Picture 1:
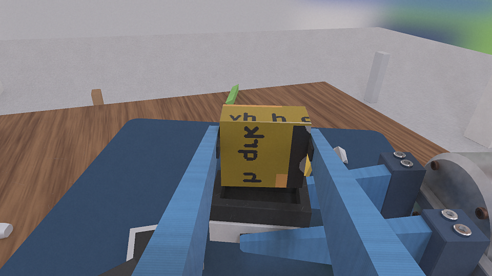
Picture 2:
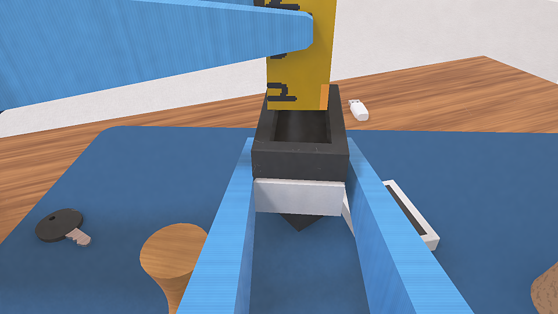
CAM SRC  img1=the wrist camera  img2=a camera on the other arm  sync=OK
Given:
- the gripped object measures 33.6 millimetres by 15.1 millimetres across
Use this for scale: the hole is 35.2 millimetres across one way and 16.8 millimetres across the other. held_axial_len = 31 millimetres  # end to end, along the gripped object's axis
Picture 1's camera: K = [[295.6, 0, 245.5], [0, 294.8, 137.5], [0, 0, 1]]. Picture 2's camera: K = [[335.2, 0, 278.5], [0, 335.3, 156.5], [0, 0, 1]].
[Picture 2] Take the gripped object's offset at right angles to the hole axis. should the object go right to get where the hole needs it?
yes
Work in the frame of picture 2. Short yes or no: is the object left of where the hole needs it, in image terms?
Yes
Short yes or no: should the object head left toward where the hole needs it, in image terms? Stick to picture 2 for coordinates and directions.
No
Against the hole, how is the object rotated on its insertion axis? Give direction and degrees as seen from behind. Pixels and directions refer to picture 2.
Anticlockwise 3°
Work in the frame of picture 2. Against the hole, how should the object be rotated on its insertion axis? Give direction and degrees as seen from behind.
Clockwise 3°
